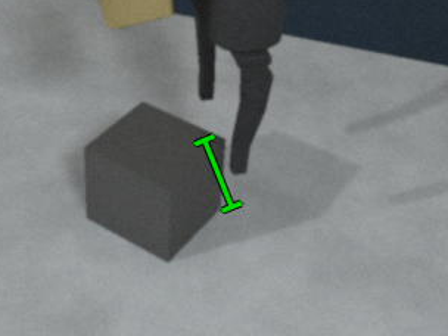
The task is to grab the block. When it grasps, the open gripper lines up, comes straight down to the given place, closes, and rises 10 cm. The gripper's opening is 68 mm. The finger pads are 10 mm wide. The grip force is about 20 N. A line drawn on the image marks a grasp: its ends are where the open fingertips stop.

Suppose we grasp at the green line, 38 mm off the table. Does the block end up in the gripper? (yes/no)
no
